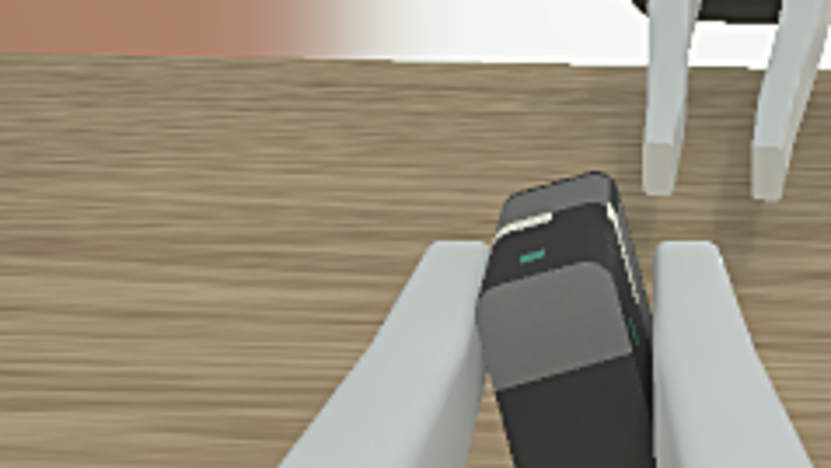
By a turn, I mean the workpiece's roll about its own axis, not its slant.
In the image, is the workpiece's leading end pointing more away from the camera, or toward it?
away
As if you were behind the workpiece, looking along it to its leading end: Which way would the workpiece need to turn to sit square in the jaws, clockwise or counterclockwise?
clockwise
